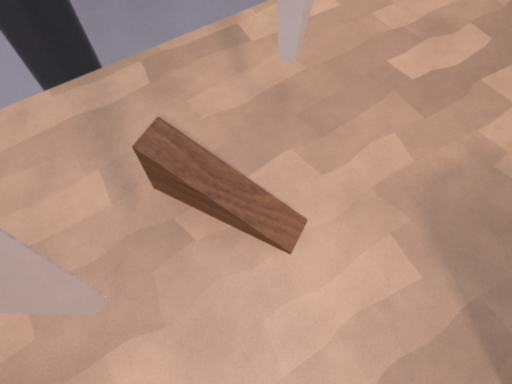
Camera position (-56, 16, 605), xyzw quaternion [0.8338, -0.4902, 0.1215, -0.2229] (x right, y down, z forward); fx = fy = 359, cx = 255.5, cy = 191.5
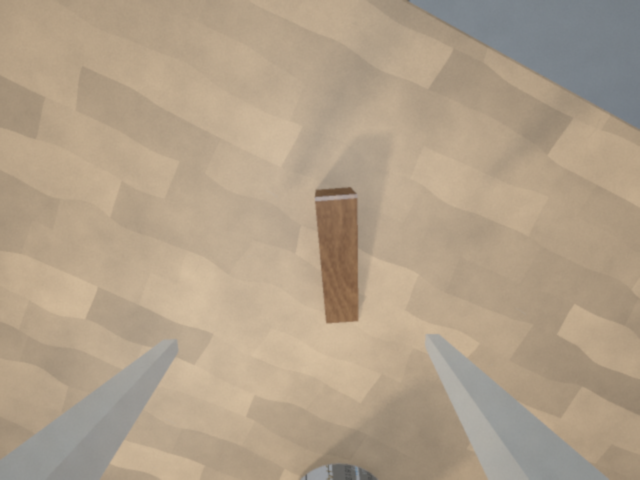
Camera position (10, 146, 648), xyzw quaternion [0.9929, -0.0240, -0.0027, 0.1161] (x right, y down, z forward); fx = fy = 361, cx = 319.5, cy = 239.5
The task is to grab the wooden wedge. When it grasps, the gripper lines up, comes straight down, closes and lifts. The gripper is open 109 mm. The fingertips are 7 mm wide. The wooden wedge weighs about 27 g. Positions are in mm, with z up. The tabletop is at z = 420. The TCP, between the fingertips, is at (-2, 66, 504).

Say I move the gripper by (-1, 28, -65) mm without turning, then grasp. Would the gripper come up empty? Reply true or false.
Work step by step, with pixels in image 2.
Open fingertips: (211, 247) and (393, 243)
Their height above the table: 19 mm
Way in: clear.
The fingers overlap it by 11 mm from their tips.
Width at the pads: 21 mm
Once gripped, the pads press on it head-on.
Weight: about 27 g
Center of mass: (337, 243), 1 mm horizontally from the middle of where it's gripped
The pads can hold that.
Answer: false
